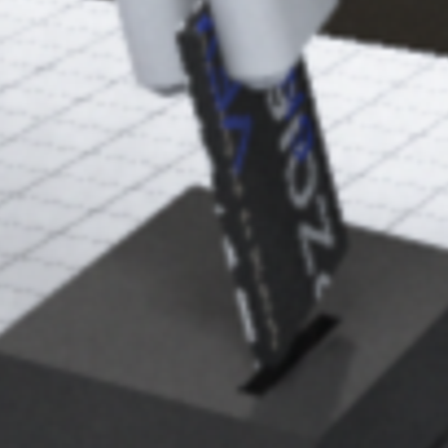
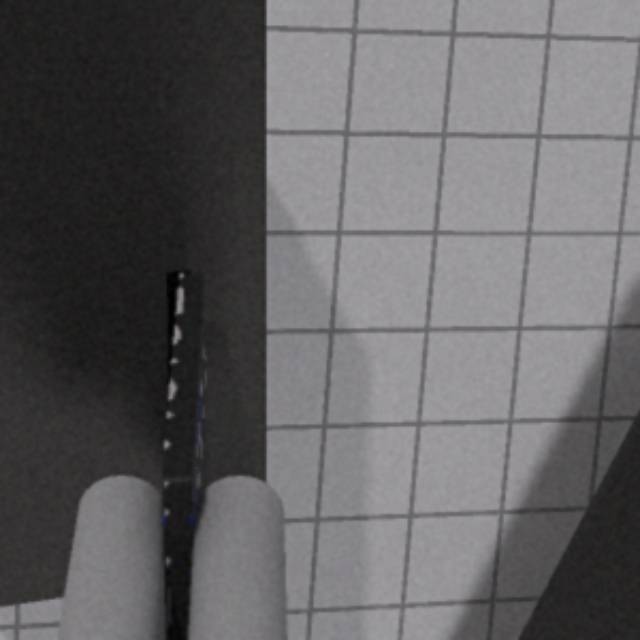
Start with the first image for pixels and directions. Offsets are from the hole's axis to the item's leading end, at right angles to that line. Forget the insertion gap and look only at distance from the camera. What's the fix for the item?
Move it toward the camera.

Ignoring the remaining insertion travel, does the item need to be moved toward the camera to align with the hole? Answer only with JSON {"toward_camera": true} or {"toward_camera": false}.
{"toward_camera": true}

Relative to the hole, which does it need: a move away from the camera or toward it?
toward

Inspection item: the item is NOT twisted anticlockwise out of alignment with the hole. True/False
False

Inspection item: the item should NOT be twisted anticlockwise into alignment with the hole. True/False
True

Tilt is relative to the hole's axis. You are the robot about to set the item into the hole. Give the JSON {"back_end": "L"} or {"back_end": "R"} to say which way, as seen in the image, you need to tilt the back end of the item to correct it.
{"back_end": "R"}

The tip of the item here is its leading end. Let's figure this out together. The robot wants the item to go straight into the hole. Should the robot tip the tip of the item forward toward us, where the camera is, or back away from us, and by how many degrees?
Forward toward us, 5.2 degrees.
